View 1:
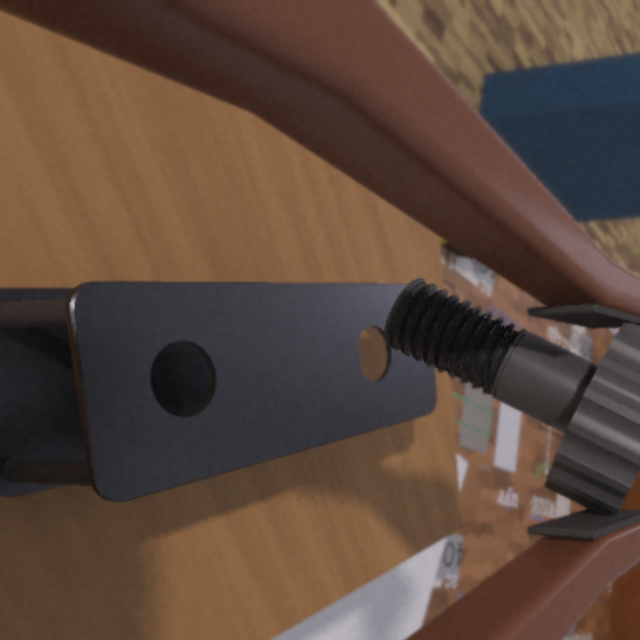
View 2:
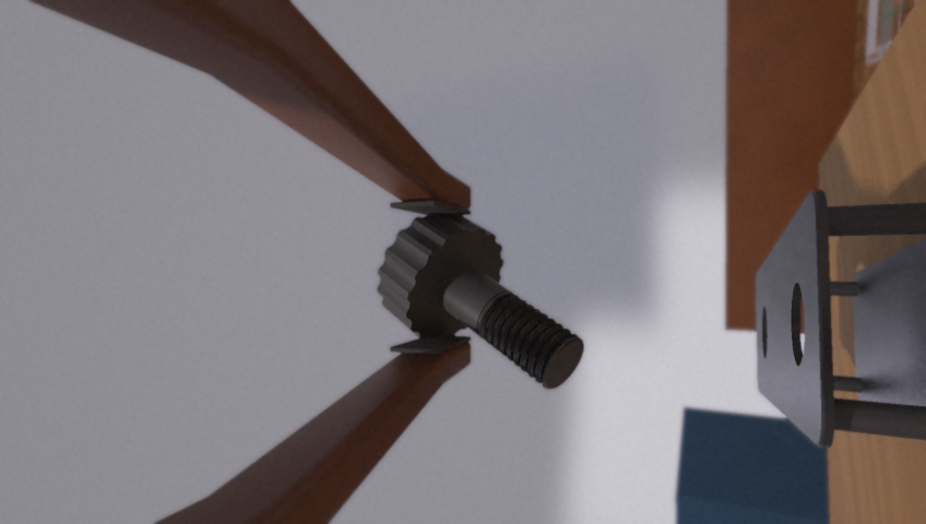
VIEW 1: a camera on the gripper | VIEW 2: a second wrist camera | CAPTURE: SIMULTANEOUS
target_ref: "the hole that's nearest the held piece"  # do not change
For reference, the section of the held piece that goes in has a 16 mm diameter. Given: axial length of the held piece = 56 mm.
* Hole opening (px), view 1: [185, 379]
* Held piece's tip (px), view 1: [403, 311]
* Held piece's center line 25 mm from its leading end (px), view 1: [514, 366]
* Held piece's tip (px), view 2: [565, 364]
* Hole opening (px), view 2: [797, 324]
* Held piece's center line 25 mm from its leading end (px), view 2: [496, 314]
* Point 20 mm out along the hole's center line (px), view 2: [685, 319]
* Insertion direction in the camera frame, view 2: [0.90, 0.00, -0.44]
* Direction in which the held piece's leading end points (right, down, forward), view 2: [0.66, 0.44, -0.61]
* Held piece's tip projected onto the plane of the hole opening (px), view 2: [791, 384]
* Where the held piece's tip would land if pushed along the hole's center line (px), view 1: [216, 319]
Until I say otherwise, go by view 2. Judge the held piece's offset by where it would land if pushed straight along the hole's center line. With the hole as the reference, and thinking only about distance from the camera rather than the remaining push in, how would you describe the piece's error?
Further from the camera than the target
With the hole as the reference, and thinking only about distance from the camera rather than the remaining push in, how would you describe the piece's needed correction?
Closer to the camera
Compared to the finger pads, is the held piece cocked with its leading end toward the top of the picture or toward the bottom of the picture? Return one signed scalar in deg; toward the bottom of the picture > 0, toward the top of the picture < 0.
26
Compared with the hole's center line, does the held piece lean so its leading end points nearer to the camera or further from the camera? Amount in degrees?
Nearer, 13°
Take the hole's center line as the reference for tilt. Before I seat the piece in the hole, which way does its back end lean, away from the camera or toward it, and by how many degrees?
Away from the camera, by 13 degrees.
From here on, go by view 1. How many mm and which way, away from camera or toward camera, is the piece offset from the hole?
9.2 mm away from the camera.
